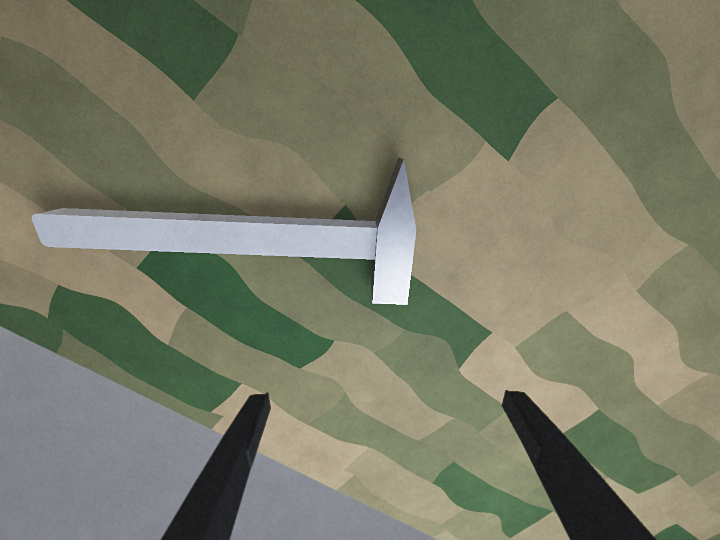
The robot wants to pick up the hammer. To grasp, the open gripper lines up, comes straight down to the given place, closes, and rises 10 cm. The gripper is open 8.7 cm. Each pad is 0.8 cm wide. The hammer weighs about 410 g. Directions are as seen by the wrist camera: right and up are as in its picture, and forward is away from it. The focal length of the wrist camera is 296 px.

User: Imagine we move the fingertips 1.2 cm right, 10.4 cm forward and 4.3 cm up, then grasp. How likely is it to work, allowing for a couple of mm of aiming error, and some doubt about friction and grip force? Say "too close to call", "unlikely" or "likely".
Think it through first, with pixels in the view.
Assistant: Open fingertips: (329, 278) and (449, 276)
Their height above the table: 1.2 cm
Way in: clear.
The fingers overlap it by 1.2 cm from their tips.
Width at the pads: 2.4 cm
Once gripped, the pads press on it head-on.
Weight: about 410 g
Center of mass: (369, 244), 2.9 cm horizontally from the middle of where it's gripped
The pads can hold that.
Answer: likely

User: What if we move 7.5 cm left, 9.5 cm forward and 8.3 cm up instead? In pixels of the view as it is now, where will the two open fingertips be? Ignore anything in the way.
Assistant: (203, 220) and (329, 219)

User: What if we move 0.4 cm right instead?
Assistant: (281, 400) and (514, 397)

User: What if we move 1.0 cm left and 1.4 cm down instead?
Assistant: (243, 438) and (476, 435)
